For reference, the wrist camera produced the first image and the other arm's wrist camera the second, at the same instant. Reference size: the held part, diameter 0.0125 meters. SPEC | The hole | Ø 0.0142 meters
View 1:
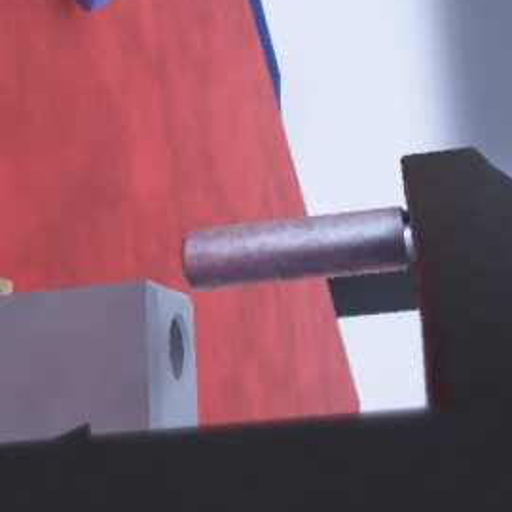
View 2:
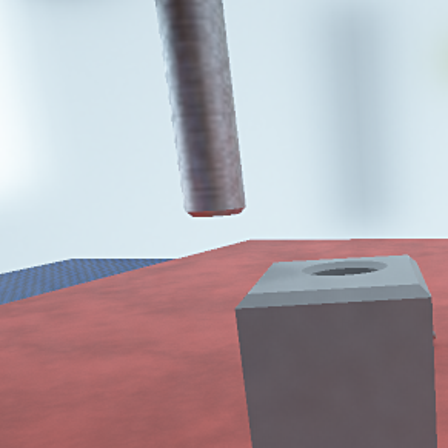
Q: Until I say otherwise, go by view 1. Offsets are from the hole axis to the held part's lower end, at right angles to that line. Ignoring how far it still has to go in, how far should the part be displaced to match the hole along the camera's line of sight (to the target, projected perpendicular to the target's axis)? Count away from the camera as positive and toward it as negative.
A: +24.7 mm

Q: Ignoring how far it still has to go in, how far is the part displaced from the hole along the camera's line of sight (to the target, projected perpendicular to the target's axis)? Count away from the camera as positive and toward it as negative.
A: -24.7 mm

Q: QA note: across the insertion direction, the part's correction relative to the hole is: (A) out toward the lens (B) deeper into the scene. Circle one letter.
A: B

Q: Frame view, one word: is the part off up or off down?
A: up

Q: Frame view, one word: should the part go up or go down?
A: down

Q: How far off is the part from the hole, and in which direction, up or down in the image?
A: 18.4 mm up
